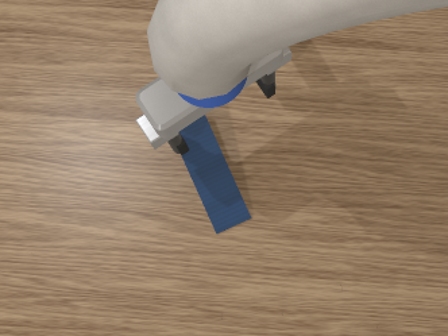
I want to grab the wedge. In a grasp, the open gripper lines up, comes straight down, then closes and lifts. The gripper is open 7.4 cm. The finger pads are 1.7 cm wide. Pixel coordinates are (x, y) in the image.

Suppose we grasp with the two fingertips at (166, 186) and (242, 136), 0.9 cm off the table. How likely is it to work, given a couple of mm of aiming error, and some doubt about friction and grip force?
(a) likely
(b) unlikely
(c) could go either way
c
